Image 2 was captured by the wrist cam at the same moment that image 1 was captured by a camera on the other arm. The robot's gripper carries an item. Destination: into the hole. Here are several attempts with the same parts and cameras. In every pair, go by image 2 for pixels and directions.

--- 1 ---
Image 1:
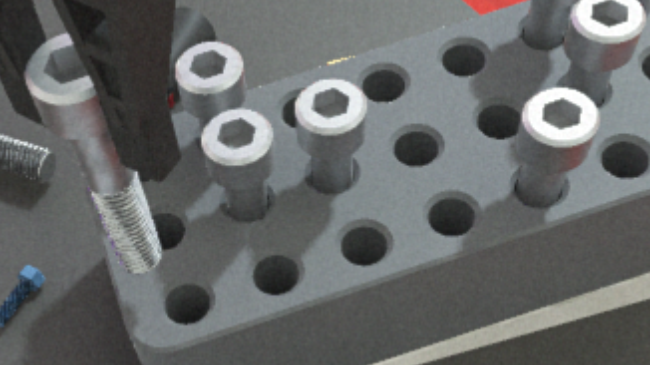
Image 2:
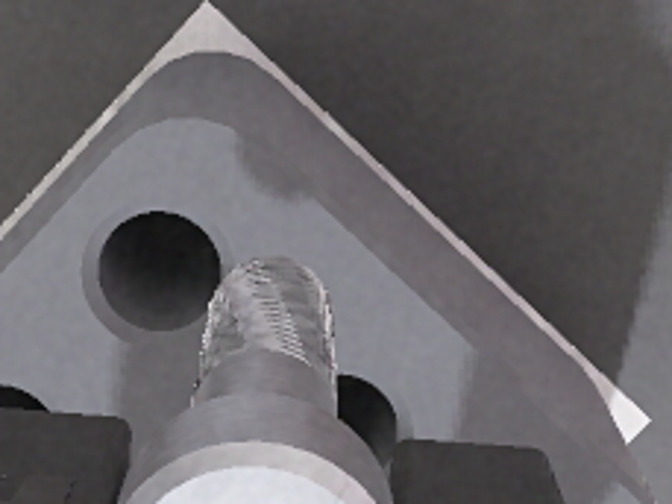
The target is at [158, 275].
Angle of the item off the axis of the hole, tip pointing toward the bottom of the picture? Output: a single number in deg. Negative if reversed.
0
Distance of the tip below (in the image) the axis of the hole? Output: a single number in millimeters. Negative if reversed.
0.5
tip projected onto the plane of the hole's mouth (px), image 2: [274, 280]
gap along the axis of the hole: 13.8 mm

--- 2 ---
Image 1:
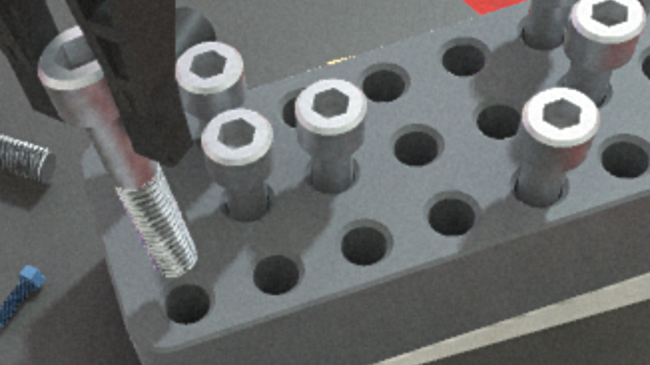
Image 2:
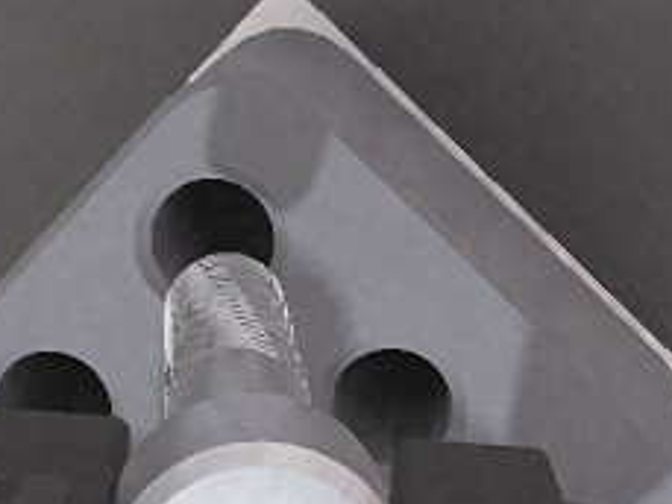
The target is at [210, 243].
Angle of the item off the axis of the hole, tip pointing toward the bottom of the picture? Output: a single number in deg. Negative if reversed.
-1
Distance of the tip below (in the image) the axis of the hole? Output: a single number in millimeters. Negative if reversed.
4.0
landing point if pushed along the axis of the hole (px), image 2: [242, 281]
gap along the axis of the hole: 12.6 mm
